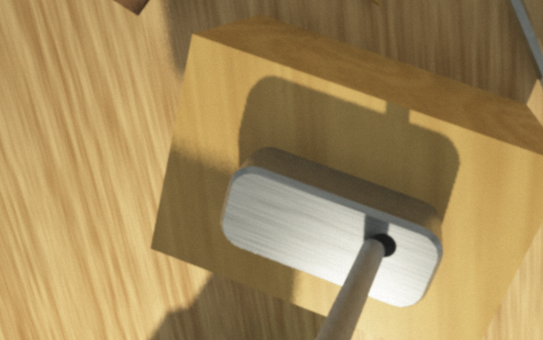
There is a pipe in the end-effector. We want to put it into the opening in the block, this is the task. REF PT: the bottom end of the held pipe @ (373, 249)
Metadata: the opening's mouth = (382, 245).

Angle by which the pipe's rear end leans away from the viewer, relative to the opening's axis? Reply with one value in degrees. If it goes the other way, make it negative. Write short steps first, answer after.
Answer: If it were straight, the pipe would be seen about 36° from end-on
It's seen about 36° from end-on
Its rear end leans 36 - 36 = 0°
Answer: 0
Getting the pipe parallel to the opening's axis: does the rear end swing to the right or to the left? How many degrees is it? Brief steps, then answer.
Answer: Leading end at (373, 249)
30 mm back along its center line: (345, 311)
If it were straight, that would be at (360, 316)
The difference has a component of 15.4 px to the left
At about 3.67 px/mm, that's 15.4 / 3.67 = 4.2 mm
Its rear end leans asin(4.2 / 30) = 8° that way, so its leading end points to the right
Answer: 8 degrees right
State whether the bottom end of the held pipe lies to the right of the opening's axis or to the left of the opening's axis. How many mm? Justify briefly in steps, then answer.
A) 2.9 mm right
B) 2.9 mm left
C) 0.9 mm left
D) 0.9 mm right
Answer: Leading end at (373, 249), opening at (382, 245)
Gap along the axis ≈ 2.0 mm
Pushed straight in, it lands at (373, 246)
Its miss has a component of 8.6 px to the left
Scale that way ≈ 2.95 px/mm
Offset = 8.6 / 2.95 = 2.9 mm
Answer: B
